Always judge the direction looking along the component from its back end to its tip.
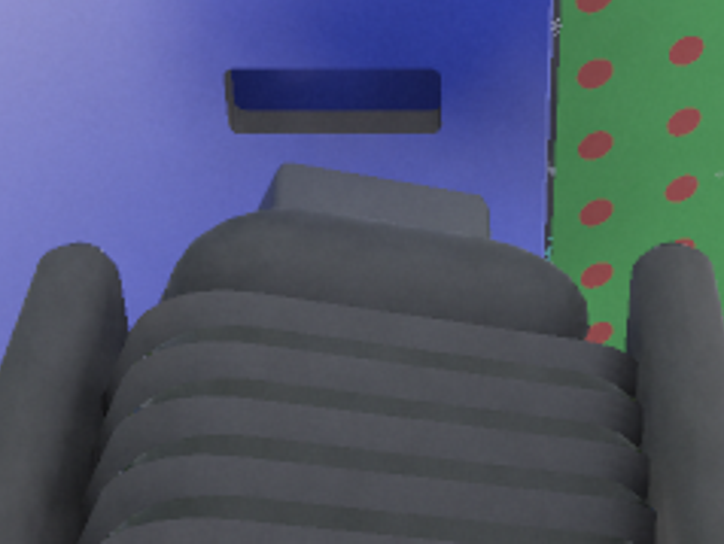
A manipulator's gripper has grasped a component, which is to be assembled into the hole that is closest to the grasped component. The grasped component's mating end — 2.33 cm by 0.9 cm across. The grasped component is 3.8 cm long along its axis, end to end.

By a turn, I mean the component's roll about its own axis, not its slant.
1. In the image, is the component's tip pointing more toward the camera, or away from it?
away
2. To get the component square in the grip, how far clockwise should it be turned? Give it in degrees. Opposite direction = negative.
-21
